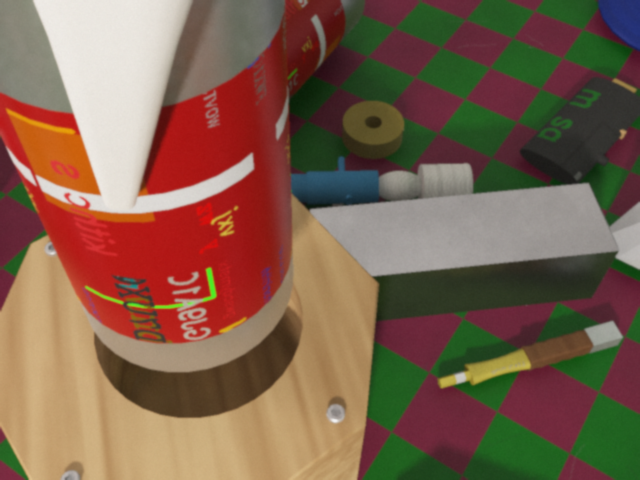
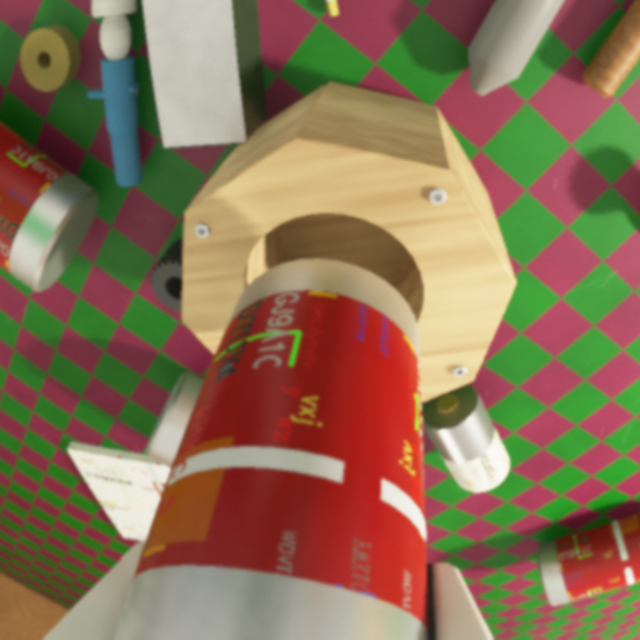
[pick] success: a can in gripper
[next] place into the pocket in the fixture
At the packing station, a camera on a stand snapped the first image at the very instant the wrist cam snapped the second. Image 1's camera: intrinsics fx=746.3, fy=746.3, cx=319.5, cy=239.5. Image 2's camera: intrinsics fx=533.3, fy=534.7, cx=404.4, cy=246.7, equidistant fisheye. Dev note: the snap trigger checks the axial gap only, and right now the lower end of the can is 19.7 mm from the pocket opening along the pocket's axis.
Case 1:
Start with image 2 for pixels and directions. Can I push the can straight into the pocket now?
Yes. It's lined up and straight, so guide it straight in.
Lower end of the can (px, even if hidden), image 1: (190,281)
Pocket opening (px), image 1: (199,320)
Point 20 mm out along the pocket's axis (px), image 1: (190,280)
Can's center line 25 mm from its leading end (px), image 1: (176,221)
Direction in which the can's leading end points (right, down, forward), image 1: [-0.01, 0.59, 0.81]
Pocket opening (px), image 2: (332,295)
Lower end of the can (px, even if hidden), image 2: (325,335)
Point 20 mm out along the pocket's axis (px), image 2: (325,336)
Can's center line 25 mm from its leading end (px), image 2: (313,399)
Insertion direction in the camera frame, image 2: [0.00, -0.50, 0.87]
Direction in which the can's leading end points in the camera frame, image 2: [0.00, -0.50, 0.87]
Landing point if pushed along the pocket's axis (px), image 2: (332,295)
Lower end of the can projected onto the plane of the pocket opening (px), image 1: (199,320)
